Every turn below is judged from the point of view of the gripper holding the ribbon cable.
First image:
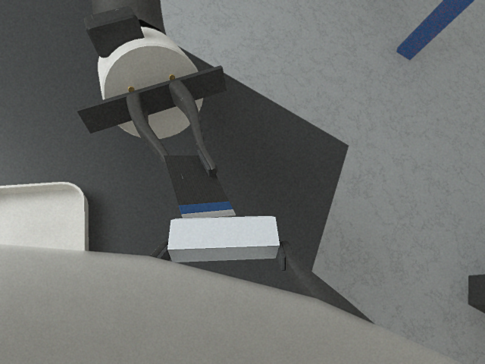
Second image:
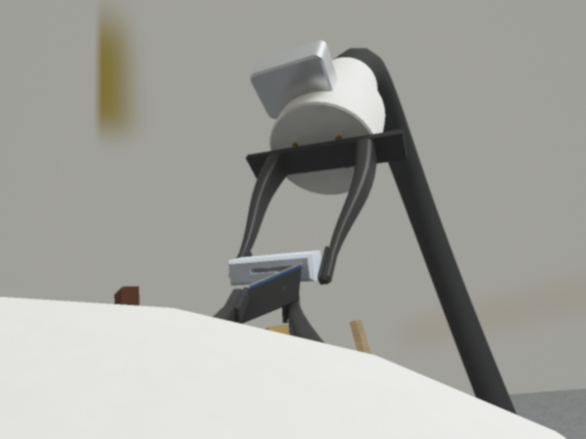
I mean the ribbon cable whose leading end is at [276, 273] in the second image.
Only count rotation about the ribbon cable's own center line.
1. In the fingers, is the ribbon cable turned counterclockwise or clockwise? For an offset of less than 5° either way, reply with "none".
counterclockwise
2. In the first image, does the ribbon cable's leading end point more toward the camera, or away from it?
toward
